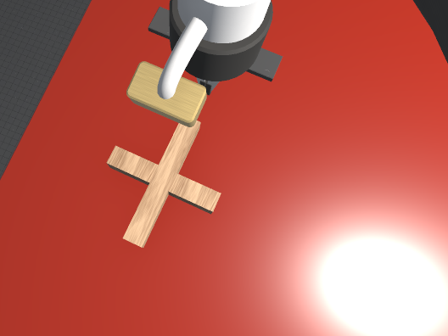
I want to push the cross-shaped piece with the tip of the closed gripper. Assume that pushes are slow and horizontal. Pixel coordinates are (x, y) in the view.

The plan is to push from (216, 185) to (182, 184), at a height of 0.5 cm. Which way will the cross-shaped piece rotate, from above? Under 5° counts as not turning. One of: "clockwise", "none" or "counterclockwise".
clockwise
